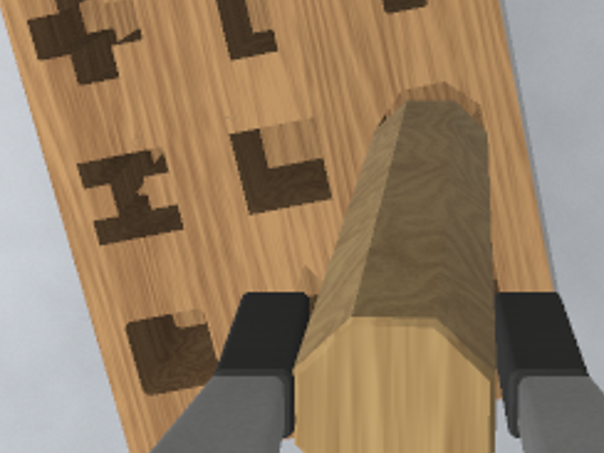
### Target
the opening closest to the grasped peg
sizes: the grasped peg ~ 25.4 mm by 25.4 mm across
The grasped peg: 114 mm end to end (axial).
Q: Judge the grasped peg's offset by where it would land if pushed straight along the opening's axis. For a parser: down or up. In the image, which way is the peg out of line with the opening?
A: up
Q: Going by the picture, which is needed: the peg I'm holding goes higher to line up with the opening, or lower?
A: lower
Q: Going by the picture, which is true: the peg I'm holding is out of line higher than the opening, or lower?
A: higher
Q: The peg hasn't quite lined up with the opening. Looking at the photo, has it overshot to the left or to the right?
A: It has overshot to the left.
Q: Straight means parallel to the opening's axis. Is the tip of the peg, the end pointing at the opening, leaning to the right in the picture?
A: Yes
